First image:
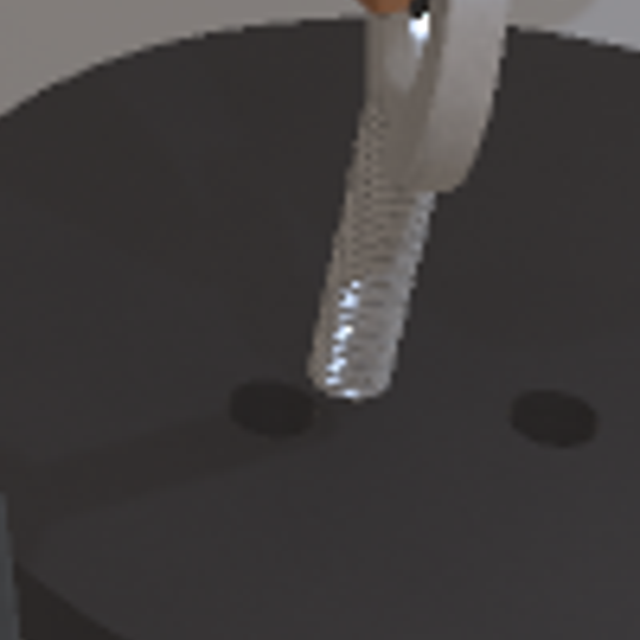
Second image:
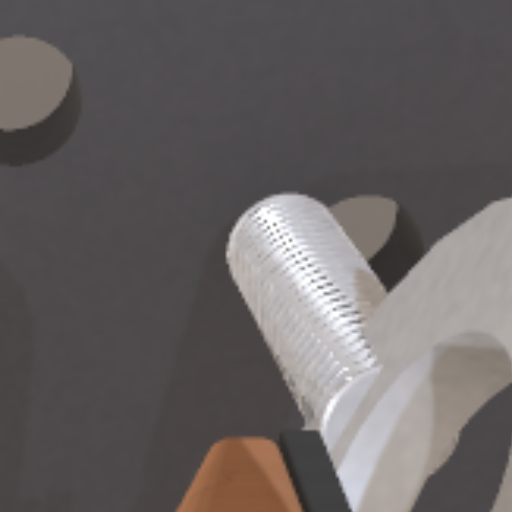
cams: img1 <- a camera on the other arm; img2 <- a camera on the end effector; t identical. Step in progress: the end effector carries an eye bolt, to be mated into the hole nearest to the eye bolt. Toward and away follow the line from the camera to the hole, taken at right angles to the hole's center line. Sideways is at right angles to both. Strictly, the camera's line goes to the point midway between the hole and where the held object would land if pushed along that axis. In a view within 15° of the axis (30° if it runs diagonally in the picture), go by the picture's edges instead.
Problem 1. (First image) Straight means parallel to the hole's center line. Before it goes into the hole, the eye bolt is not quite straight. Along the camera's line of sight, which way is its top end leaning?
Toward the camera
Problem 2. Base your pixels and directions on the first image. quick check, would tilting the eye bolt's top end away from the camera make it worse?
no
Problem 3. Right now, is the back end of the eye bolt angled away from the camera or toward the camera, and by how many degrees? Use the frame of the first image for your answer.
Toward the camera, 2 degrees
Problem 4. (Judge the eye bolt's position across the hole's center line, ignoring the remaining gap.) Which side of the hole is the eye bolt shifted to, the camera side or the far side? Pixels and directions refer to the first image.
The far side, 2 mm.
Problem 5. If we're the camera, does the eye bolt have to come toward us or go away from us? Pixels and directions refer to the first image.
toward us
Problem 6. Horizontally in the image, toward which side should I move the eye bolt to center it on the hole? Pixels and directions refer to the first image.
The left.
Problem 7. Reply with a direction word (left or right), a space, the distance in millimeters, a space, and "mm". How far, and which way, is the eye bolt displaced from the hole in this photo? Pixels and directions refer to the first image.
right 5 mm
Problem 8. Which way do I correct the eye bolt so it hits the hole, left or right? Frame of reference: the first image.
left
